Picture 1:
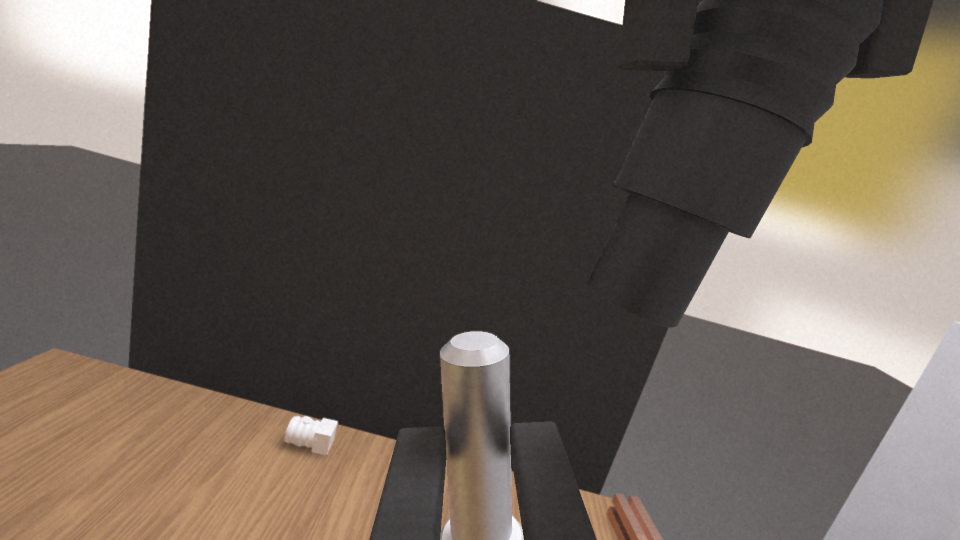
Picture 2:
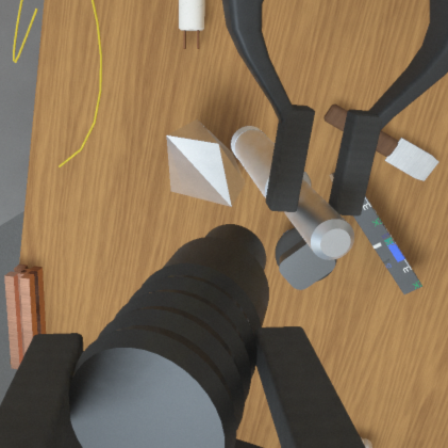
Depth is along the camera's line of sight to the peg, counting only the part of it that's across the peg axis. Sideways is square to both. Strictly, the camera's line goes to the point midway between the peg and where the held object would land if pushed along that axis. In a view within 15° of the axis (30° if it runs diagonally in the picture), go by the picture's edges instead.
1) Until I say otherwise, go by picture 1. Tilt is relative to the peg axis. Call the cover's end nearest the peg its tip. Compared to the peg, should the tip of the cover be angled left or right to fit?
Right.

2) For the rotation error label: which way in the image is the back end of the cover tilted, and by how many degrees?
Right, 23°

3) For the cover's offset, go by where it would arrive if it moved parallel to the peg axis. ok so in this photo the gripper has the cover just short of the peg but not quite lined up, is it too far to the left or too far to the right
too far to the right

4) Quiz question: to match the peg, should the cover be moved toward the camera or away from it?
Toward it
